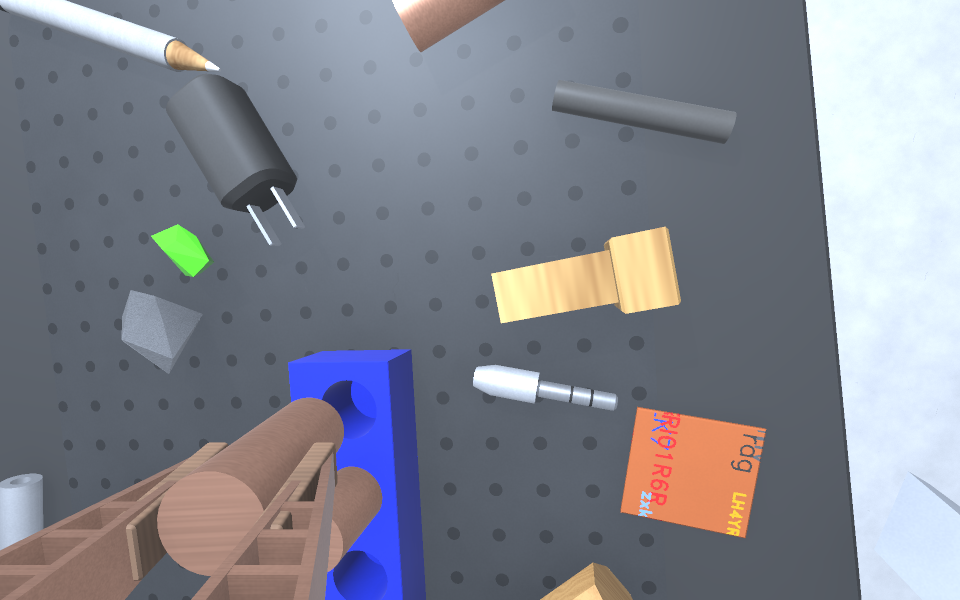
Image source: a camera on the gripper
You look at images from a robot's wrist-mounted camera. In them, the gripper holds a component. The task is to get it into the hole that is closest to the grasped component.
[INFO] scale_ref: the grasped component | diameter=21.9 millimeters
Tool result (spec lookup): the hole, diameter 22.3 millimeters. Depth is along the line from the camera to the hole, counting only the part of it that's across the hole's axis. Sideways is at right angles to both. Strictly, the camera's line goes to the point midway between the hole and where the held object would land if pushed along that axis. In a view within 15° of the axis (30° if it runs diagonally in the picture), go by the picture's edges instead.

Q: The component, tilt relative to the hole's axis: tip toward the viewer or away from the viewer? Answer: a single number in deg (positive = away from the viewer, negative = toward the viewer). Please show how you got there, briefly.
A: If it were straight, the component would be seen about 35° from end-on
It's seen about 26° from end-on
Its rear end leans 35 - 26 = 9° toward the viewer, so its tip points away from the viewer
So: 9
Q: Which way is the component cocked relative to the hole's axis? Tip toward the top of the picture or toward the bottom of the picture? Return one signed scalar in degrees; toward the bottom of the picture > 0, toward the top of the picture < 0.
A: -6
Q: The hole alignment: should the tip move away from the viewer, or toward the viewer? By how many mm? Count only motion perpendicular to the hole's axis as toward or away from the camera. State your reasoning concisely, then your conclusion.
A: Tip at [309, 431], hole at [348, 409]
Gap along the axis ≈ 25.6 mm
Pushed straight in, it lands at [346, 408]
Its miss has a component of 0.8 px away from the viewer
Scale that way ≈ 2.45 px/mm
Offset = 0.8 / 2.45 = 0.3 mm
So: 0.3 mm toward
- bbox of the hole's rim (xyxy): [320, 380, 376, 438]
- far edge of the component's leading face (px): [281, 449]
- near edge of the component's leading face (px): [338, 412]
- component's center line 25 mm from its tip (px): [276, 462]
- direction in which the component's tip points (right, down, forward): [0.00, -0.08, 1.00]
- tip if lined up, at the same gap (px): [311, 432]
